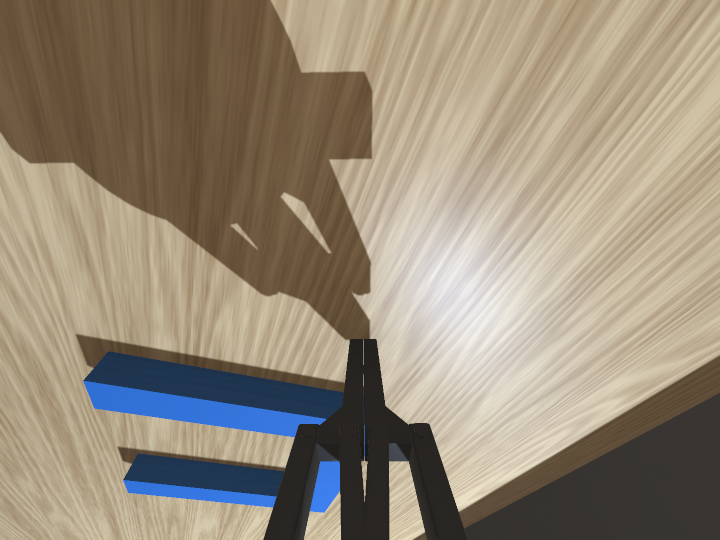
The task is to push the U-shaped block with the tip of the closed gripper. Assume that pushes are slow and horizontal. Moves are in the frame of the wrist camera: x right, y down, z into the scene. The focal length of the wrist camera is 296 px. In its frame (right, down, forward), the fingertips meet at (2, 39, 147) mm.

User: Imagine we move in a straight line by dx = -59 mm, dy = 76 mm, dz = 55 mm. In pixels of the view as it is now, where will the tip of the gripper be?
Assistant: (275, 439)

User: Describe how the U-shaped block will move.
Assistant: It slides along with almost no turn.
